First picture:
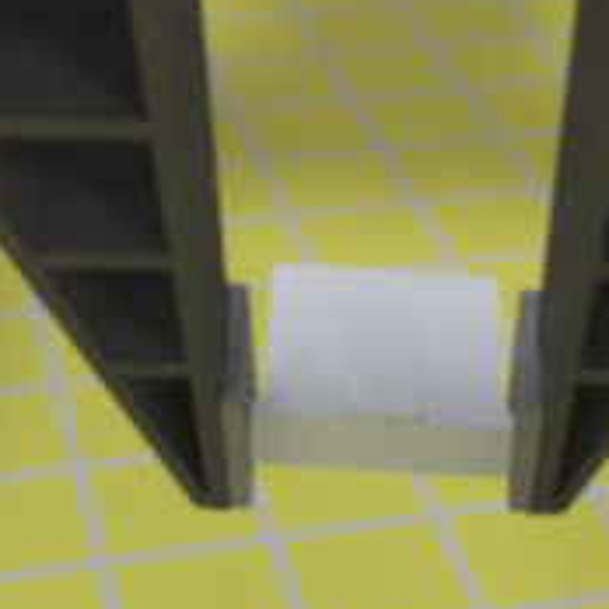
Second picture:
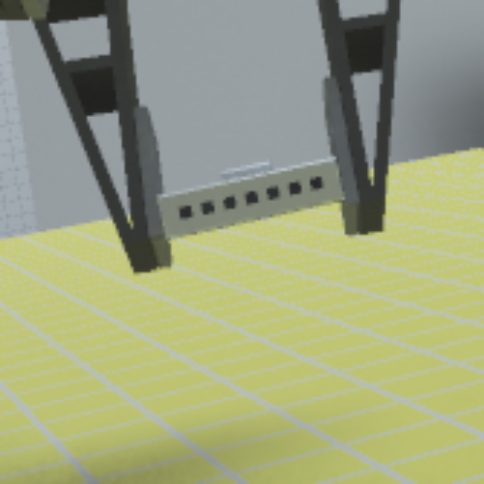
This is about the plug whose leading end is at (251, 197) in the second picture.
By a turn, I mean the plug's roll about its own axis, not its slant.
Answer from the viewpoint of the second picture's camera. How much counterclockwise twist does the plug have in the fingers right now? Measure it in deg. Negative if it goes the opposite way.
3.0
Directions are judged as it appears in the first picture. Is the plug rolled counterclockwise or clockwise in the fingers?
clockwise
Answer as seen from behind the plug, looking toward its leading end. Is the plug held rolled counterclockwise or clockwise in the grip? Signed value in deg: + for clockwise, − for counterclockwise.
3.0
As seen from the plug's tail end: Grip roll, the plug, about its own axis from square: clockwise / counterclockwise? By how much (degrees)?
3.0° clockwise
